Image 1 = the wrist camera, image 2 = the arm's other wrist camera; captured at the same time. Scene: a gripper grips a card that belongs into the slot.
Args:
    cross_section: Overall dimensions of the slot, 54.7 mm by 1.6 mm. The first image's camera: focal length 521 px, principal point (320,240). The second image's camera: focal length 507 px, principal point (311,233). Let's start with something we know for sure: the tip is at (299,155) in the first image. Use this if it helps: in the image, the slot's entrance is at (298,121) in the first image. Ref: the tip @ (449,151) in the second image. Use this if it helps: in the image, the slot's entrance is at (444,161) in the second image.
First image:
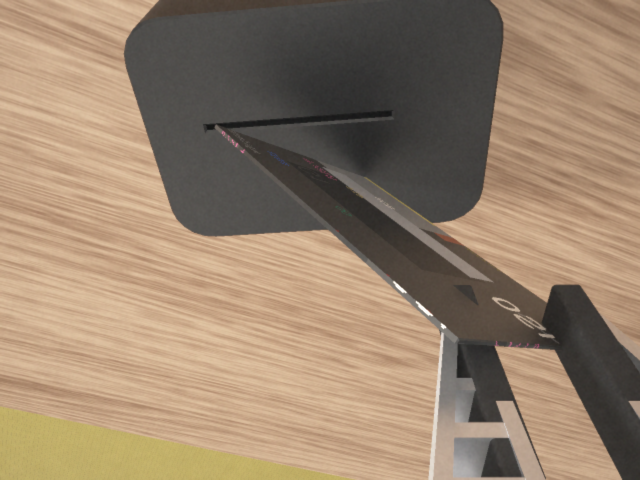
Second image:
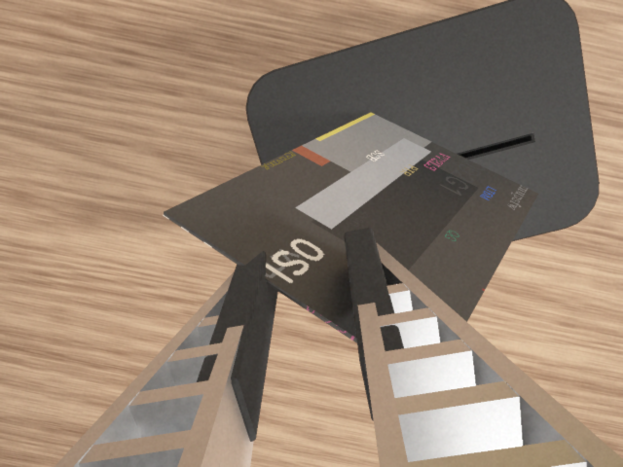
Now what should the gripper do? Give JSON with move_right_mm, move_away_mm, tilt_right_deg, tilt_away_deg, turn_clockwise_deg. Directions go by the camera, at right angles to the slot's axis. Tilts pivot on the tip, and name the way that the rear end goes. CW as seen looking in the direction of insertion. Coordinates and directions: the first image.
{"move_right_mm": -1.0, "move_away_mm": -4.4, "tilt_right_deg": -30, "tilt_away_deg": 8, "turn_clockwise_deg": -36}
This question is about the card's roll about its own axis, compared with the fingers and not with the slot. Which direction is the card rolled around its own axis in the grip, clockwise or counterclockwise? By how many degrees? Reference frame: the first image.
31° clockwise
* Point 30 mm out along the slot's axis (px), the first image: (293,176)
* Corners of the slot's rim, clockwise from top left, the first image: (208,126), (389,112), (389,117), (209,131)
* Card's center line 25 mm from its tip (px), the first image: (347,192)
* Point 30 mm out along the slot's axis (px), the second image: (469,176)
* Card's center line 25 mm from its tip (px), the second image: (418,178)
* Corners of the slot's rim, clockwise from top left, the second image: (362,180), (529,136), (530,141), (363,185)
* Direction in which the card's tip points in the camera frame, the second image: [0.52, -0.39, 0.76]
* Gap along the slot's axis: 11.6 mm
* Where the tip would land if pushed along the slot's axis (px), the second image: (441,147)
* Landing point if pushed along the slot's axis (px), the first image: (300,135)
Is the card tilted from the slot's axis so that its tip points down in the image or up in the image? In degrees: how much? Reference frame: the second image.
10° up
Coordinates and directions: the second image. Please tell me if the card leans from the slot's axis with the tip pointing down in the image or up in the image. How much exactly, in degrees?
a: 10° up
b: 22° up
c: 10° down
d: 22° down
a
